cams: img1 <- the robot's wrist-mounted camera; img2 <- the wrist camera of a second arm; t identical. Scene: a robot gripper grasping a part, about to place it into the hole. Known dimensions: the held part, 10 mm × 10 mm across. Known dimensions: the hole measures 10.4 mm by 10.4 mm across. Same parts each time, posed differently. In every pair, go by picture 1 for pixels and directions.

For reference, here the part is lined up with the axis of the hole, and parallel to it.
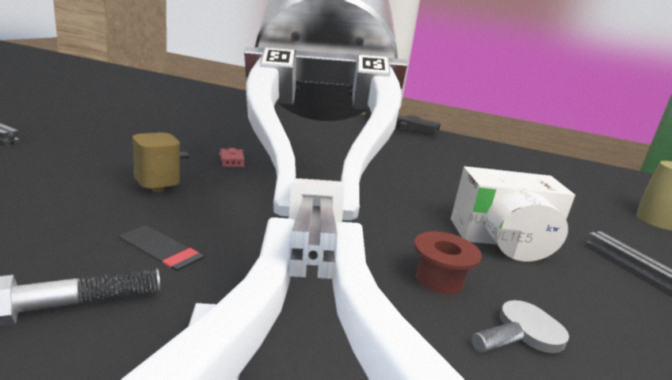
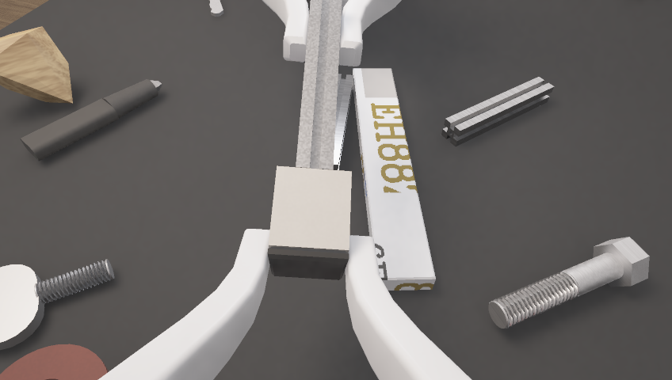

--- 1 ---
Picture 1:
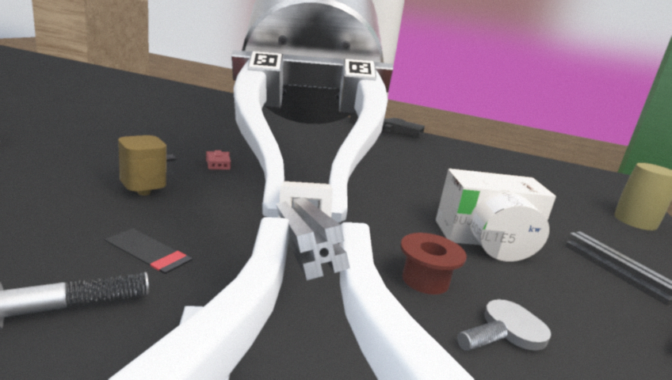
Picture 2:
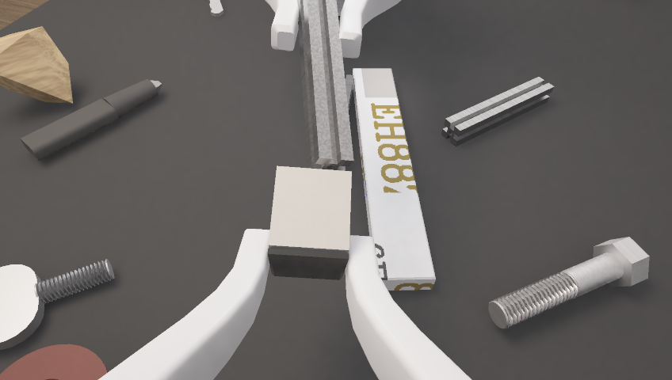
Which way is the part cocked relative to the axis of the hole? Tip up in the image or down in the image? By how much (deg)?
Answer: 1° down
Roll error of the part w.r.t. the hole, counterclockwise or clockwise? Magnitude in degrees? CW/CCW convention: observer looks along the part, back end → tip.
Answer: 16° counterclockwise
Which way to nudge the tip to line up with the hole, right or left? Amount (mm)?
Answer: 4.4 mm right
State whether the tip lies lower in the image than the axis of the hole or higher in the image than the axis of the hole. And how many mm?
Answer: 0.7 mm higher
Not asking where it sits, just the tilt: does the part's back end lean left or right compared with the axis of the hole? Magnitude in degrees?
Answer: 7° right
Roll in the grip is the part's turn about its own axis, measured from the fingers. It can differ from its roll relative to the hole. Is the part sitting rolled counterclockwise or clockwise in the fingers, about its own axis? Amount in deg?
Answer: 16° counterclockwise

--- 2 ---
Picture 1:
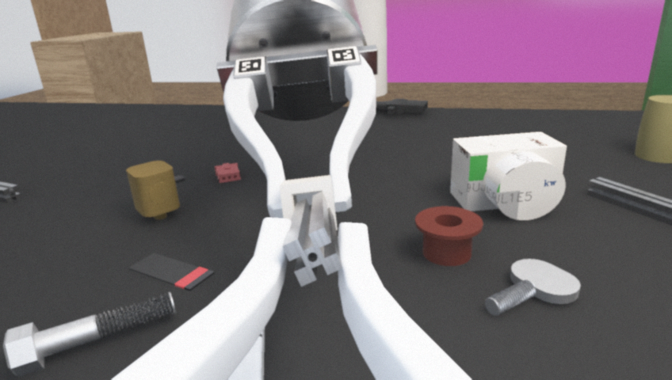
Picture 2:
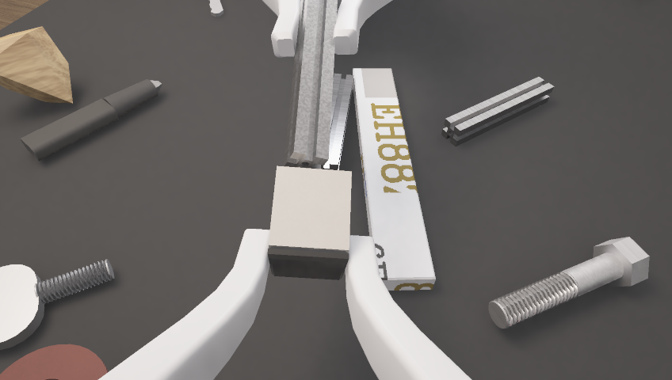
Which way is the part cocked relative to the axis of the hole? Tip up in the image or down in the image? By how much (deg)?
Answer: 1° up
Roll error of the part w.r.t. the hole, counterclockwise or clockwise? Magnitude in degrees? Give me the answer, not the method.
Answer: 18° counterclockwise
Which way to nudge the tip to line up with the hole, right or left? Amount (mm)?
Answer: 2.6 mm left
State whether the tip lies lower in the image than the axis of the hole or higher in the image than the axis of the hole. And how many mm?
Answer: 0.2 mm higher
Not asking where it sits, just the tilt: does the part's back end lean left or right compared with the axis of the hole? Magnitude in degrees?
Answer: 0°
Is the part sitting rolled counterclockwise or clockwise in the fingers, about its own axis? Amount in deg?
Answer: 28° counterclockwise

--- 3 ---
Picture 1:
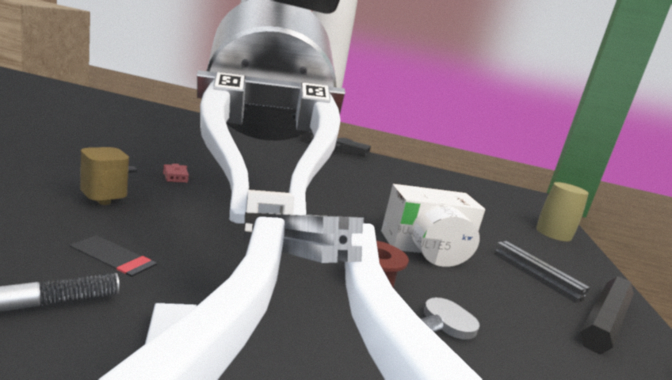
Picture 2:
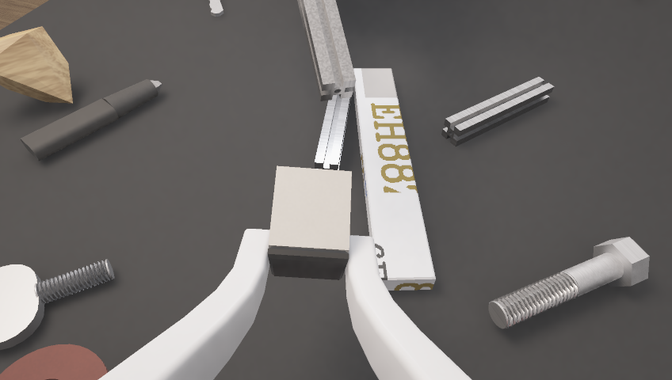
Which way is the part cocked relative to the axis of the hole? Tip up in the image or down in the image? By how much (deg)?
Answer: 4° down
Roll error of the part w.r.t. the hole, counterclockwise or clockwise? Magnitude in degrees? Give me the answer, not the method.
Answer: 1° counterclockwise
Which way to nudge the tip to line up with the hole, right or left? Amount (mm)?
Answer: 5.4 mm right
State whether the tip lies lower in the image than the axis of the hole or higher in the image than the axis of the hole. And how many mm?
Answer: 0.4 mm higher
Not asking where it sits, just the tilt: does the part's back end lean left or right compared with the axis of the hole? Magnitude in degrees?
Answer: 16° right
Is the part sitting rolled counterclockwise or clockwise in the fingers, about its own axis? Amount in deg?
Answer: 2° counterclockwise

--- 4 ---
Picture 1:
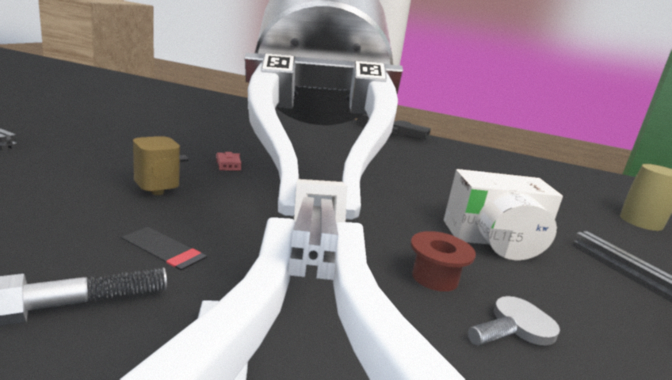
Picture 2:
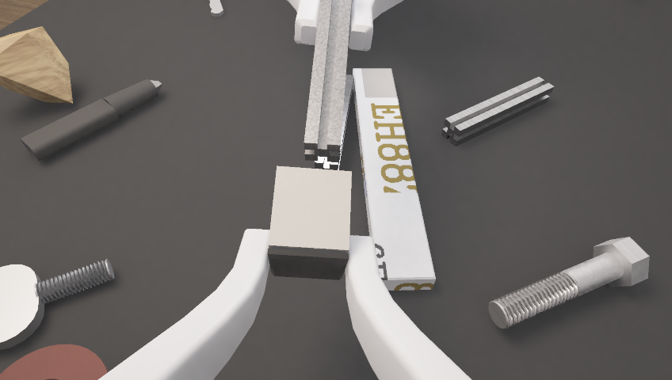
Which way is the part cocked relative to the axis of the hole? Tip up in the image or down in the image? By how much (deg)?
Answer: 1° up
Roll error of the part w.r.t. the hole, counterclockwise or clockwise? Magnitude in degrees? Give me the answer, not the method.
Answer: 3° clockwise
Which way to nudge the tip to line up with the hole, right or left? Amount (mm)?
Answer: 1.9 mm right
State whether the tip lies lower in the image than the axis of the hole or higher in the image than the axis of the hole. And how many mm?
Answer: 0.4 mm higher
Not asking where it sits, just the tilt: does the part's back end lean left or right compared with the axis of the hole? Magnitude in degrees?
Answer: 2° left
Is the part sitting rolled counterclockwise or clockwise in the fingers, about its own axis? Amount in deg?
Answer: 3° clockwise

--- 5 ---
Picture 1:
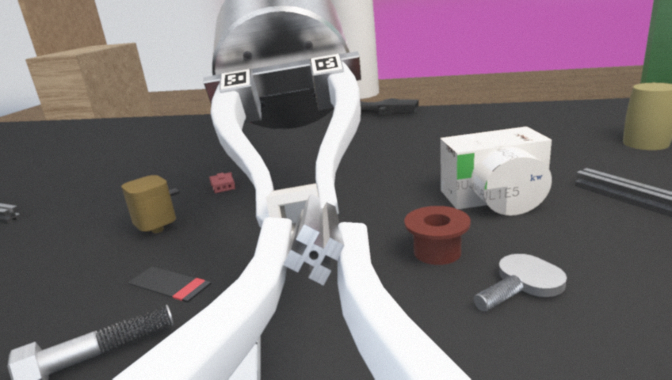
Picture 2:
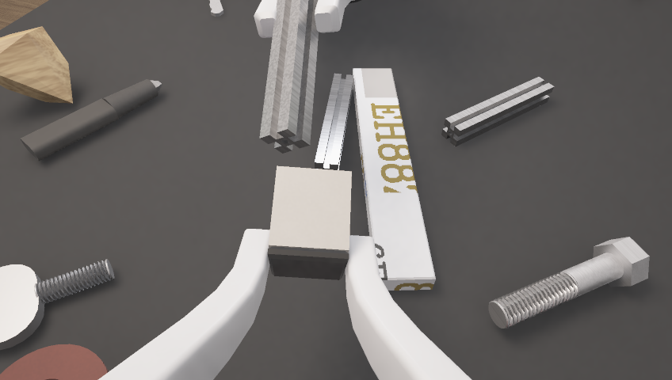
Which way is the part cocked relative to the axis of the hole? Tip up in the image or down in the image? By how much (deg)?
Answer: 0°
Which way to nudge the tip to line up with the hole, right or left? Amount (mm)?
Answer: 8.2 mm left
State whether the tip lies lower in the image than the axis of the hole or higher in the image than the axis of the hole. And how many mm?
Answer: 3.7 mm higher
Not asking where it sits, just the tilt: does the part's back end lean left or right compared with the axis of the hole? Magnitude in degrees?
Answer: 0°
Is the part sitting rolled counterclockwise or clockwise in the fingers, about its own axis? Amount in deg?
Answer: 24° clockwise
